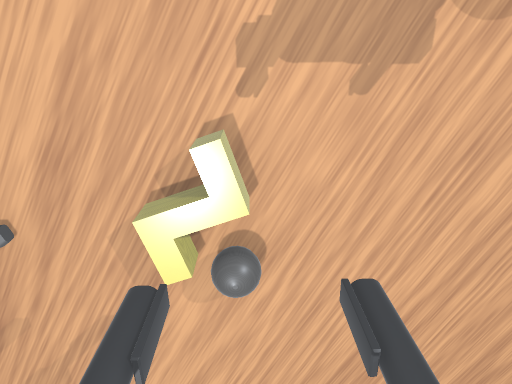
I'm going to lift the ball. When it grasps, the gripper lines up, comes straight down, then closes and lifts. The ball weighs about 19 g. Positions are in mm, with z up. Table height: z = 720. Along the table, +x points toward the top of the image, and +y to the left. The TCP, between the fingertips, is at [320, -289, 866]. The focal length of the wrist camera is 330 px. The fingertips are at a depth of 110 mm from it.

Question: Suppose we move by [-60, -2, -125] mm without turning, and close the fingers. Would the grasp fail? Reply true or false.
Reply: true

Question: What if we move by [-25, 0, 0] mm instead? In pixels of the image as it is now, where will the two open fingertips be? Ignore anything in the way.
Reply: [175, 350] and [333, 345]

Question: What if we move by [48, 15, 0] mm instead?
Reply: [95, 152] and [300, 147]
